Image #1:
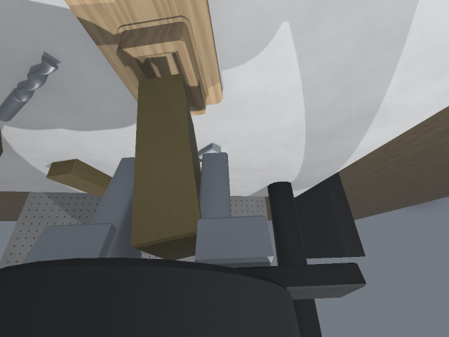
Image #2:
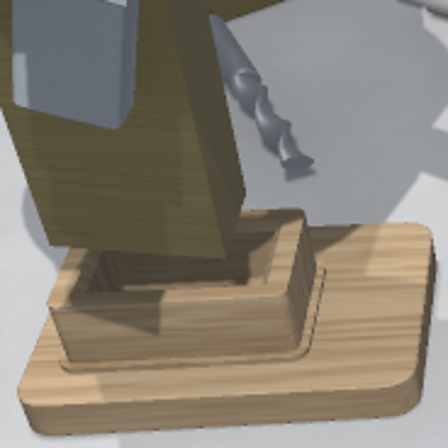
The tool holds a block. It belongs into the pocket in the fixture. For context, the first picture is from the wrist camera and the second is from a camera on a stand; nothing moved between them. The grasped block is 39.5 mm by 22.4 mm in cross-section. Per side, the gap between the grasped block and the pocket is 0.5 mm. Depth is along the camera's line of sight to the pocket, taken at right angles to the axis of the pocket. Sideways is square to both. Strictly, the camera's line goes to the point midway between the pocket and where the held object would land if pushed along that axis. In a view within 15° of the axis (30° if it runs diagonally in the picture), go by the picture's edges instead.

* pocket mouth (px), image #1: [168, 88]
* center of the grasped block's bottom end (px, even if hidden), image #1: [170, 105]
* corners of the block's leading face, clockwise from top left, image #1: [140, 80], [178, 74], [191, 123], [163, 128]
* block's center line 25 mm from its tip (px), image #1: [172, 134]
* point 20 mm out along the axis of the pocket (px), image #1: [165, 112]
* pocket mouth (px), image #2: [180, 255]
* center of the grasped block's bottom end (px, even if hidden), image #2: [151, 221]
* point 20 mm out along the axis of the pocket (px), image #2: [159, 184]
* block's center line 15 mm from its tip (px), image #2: [137, 174]
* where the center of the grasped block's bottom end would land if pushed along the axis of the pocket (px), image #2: [162, 256]
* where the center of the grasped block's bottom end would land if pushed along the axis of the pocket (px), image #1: [171, 93]
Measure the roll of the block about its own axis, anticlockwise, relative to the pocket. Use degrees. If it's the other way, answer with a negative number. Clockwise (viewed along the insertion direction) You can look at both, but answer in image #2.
-5
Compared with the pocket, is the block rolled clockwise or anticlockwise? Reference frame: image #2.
clockwise
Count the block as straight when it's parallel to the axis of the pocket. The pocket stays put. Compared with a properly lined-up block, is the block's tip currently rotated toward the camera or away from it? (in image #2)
The tip is rotated 11° away from the camera.
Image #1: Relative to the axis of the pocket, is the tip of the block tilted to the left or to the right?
left
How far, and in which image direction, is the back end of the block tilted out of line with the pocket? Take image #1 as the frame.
7° to the right
